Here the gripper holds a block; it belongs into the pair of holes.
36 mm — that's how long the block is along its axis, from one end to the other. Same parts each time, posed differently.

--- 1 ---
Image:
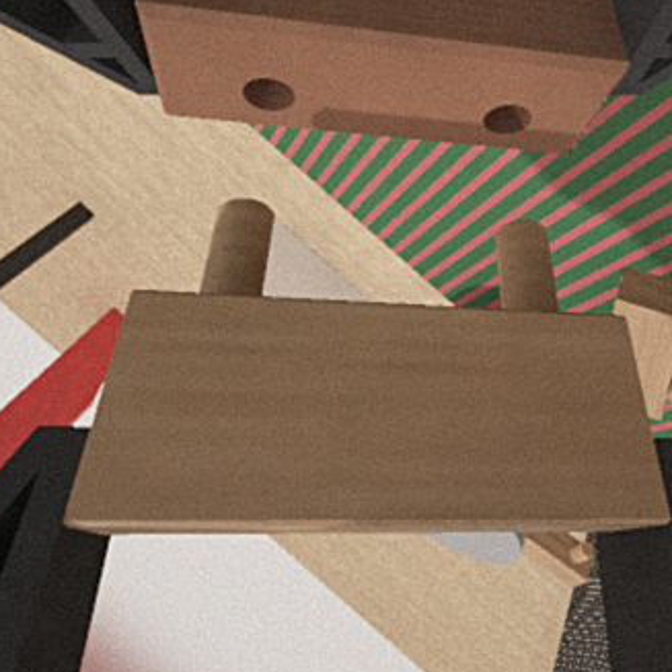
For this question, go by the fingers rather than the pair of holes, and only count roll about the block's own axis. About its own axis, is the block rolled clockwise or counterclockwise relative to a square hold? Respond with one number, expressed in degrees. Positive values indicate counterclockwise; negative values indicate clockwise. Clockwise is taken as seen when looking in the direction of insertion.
0
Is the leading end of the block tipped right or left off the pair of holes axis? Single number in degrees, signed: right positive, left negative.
0
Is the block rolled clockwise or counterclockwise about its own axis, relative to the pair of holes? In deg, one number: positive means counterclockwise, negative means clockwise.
0
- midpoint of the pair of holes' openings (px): (392, 107)

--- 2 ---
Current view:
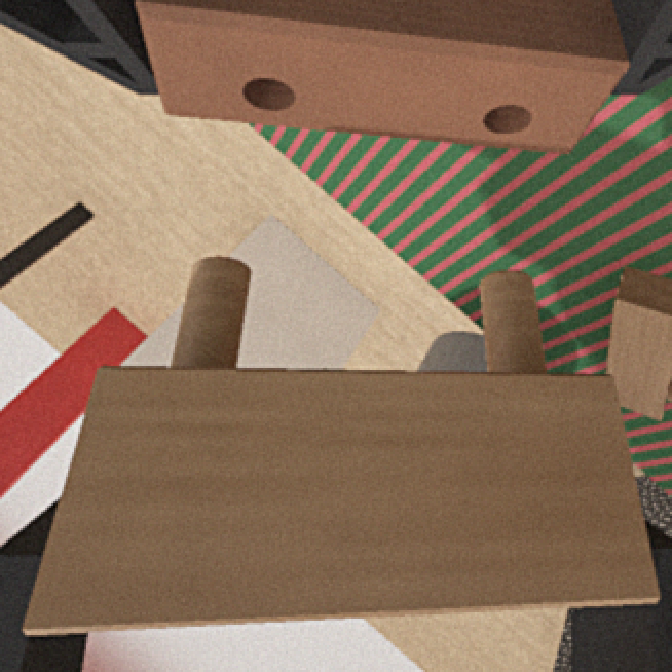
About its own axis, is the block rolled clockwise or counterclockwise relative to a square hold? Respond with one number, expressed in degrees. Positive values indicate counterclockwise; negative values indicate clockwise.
0
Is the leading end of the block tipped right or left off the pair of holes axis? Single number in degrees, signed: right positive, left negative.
-1
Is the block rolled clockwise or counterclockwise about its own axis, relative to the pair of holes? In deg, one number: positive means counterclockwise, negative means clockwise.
0
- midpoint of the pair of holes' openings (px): (392, 107)

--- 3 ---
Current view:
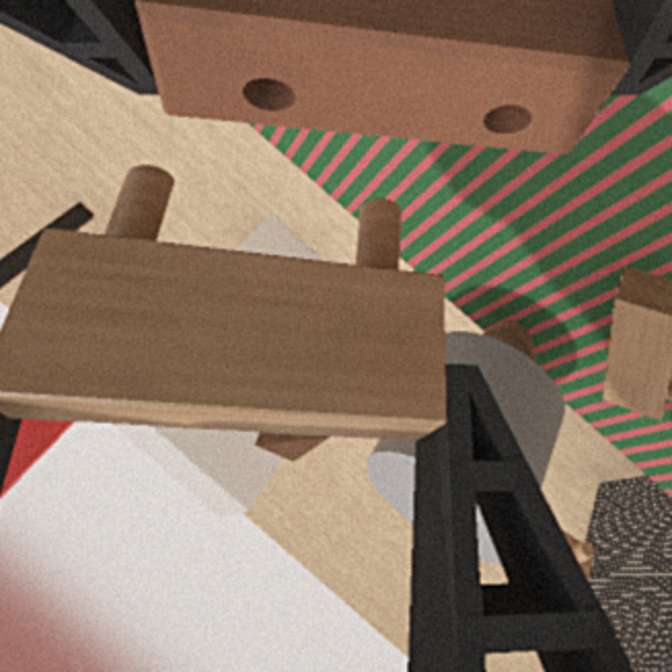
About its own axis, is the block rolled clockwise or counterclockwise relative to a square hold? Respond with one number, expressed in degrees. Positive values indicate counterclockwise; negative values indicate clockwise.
-2
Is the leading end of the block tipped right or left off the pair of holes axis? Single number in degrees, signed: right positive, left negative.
+1
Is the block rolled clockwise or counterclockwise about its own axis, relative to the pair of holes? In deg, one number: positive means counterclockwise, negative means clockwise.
-5
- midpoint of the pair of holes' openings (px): (392, 107)

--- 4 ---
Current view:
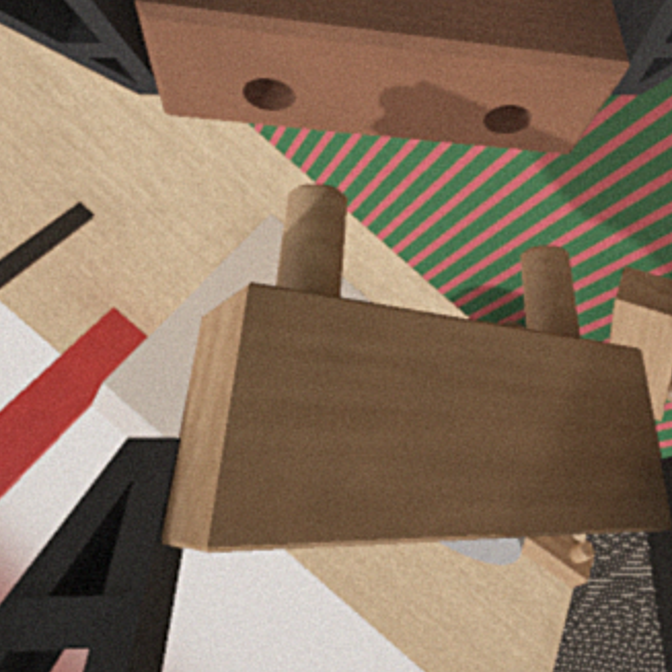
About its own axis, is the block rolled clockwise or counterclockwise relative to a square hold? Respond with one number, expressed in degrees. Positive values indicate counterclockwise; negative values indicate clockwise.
-23
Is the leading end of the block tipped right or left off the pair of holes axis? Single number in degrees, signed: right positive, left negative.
0
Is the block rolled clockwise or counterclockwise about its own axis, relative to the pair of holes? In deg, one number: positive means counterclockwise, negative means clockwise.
-23
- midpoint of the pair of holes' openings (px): (392, 107)

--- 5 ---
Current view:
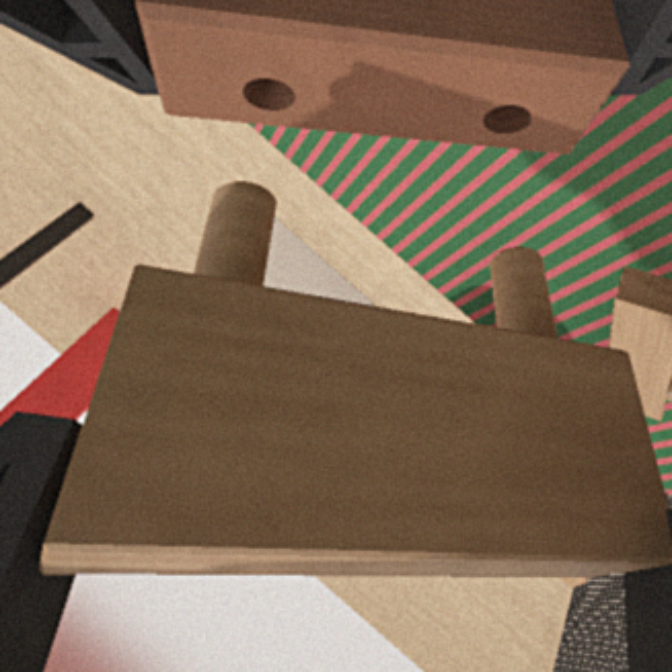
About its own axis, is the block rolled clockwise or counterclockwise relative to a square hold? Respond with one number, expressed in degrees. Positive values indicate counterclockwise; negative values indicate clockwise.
-15
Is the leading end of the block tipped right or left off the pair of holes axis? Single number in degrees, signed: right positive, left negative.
-1
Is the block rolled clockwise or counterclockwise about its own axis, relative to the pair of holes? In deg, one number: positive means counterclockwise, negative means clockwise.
-16
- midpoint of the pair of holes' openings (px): (392, 107)

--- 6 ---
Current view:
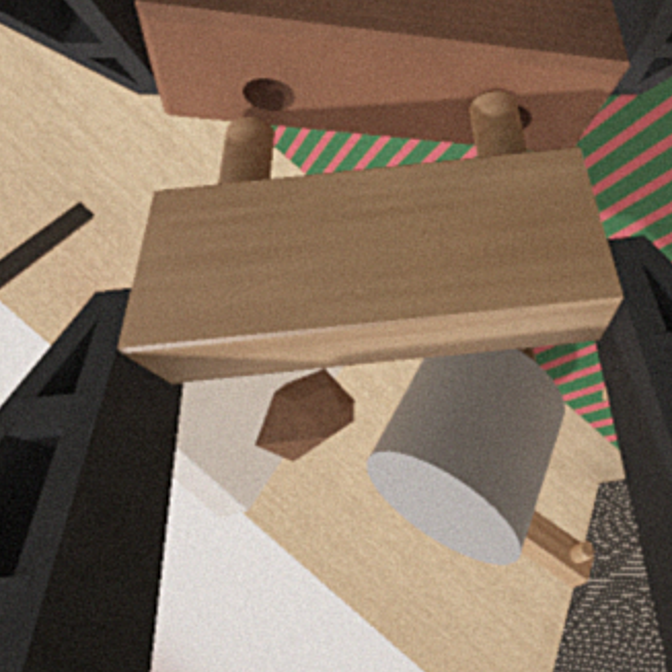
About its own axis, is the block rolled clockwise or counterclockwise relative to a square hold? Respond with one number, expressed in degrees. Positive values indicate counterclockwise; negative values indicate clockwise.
0
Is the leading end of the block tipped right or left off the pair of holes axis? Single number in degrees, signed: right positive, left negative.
-4
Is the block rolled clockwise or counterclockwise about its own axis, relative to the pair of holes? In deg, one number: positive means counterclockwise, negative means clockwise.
+14
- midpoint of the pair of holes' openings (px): (392, 107)

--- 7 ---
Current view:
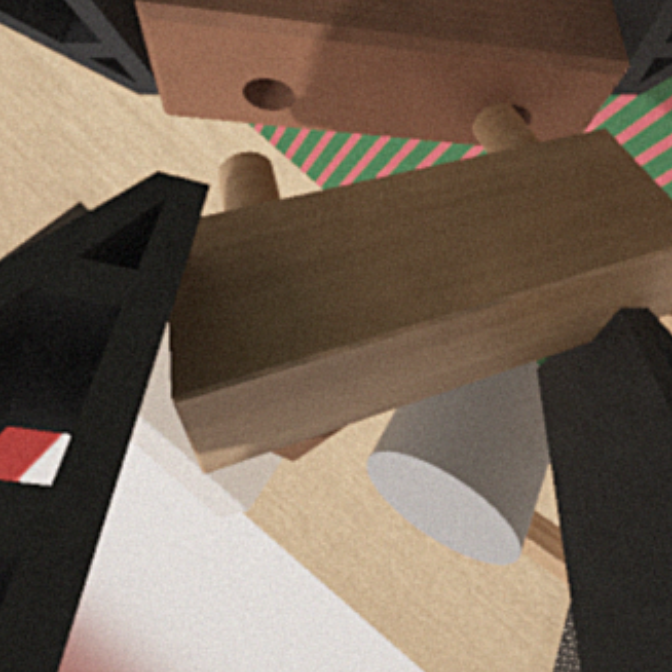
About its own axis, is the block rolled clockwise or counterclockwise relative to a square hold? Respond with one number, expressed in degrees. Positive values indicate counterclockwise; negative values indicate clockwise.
+24
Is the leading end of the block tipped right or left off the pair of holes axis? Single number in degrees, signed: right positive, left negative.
-18
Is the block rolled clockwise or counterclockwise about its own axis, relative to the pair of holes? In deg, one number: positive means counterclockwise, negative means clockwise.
+5
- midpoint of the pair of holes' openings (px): (392, 107)

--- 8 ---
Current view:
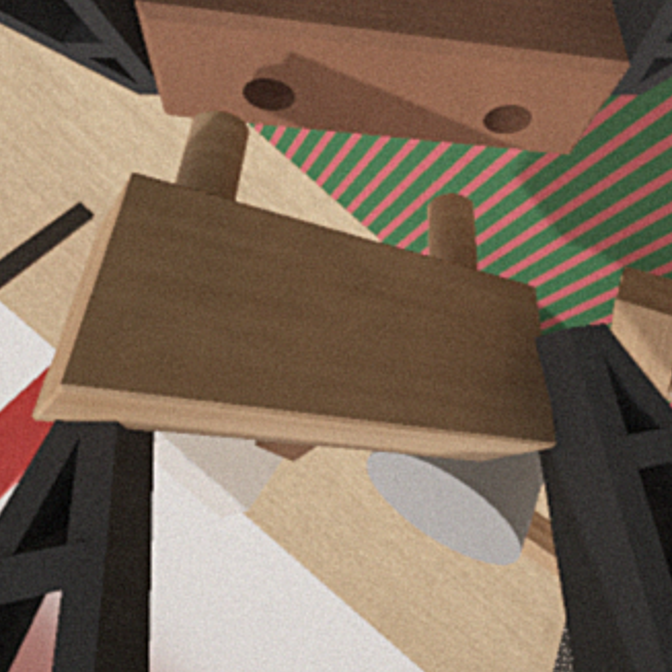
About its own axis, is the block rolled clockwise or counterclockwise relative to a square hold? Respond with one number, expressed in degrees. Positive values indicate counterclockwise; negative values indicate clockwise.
-26
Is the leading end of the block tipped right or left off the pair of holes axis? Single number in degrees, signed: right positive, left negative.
0
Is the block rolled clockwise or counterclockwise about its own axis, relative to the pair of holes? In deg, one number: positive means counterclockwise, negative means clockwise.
-25
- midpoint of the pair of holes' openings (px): (392, 107)
